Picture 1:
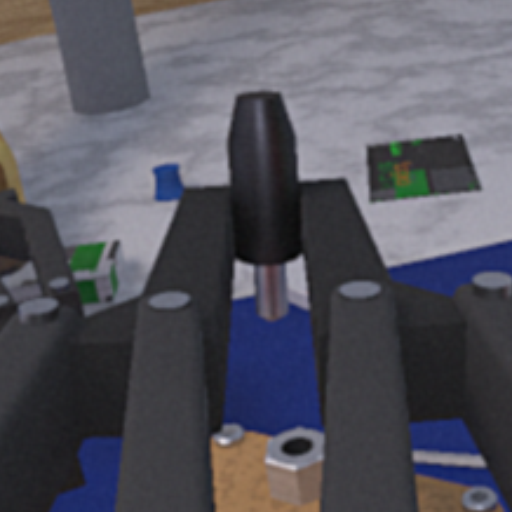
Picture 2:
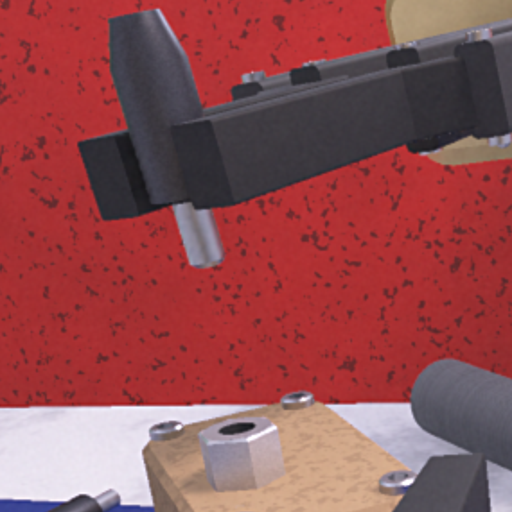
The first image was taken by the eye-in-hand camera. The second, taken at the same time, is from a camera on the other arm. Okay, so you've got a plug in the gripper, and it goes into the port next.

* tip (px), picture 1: (272, 315)
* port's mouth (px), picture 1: (297, 446)
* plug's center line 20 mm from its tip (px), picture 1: (265, 201)
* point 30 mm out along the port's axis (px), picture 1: (275, 299)
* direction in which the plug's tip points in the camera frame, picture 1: [0.08, 0.96, 0.26]
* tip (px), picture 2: (209, 265)
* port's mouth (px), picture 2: (237, 428)
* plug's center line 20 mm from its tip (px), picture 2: (170, 135)
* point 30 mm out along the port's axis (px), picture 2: (202, 246)
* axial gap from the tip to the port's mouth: 27.1 mm
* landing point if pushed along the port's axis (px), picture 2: (240, 429)
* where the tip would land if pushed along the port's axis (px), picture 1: (293, 447)
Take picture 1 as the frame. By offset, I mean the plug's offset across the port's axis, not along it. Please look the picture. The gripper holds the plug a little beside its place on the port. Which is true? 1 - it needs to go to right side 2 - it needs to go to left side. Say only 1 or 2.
1
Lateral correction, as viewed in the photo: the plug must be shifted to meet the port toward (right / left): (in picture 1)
Right
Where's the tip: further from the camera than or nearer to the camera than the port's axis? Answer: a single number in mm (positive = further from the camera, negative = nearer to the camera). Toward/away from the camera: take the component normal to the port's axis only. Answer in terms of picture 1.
0.0
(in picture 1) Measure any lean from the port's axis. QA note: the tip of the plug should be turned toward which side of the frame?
Right
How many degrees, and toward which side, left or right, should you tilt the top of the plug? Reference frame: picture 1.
5 degrees, left
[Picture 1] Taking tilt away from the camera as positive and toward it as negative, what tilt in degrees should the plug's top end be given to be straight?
-3°
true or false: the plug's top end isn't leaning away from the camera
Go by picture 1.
false
